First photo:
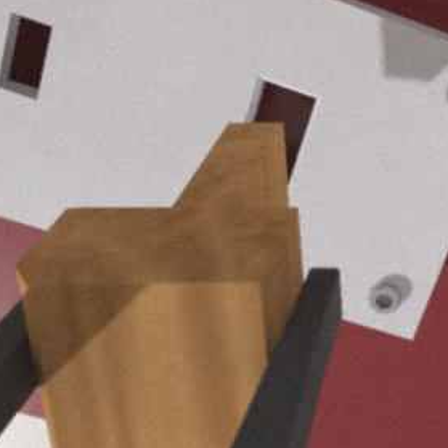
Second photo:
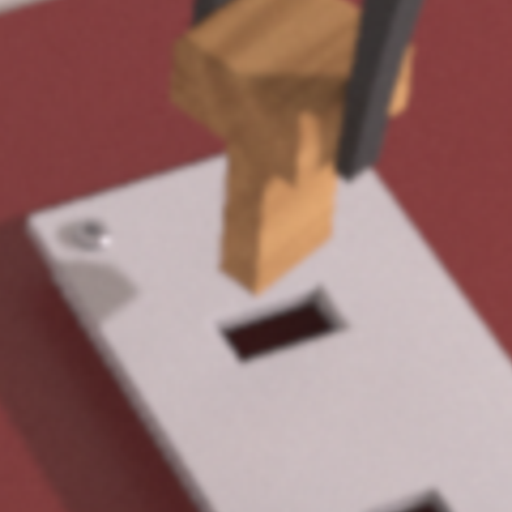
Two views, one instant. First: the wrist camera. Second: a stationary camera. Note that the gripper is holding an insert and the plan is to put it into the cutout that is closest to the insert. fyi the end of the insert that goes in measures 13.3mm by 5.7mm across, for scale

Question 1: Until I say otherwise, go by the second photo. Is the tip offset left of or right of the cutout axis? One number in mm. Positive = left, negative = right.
1.7
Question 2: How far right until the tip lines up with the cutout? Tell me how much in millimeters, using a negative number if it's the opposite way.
1.7
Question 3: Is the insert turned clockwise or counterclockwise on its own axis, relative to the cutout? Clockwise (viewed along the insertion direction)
counterclockwise
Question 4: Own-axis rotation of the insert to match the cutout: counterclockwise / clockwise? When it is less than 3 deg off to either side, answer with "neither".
clockwise
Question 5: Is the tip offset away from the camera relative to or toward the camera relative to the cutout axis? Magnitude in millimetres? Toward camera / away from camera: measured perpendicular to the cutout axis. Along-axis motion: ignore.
away, 0.4 mm
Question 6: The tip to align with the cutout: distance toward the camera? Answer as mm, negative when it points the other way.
0.4
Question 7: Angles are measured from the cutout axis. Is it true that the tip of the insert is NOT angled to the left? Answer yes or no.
yes
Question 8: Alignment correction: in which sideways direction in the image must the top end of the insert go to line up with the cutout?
Right
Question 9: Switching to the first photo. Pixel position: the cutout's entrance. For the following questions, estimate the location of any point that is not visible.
[273, 140]
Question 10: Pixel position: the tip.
[260, 177]
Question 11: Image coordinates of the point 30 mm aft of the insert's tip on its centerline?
[180, 331]
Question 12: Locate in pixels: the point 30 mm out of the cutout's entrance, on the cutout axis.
[188, 270]
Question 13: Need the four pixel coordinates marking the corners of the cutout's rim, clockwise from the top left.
[262, 81], [315, 99], [284, 196], [232, 179]
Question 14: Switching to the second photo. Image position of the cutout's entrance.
[278, 323]
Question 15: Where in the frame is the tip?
[275, 254]
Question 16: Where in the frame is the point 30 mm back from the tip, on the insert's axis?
[289, 75]
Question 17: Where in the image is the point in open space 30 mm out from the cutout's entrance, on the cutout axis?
[307, 154]
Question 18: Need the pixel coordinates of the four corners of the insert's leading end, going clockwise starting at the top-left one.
[218, 270], [293, 211], [331, 238], [255, 298]
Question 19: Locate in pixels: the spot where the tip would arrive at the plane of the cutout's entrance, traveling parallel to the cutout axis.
[264, 317]
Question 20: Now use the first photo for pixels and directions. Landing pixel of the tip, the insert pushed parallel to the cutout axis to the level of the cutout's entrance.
[286, 136]
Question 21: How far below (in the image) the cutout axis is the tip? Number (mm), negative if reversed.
-0.5
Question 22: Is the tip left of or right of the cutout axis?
right
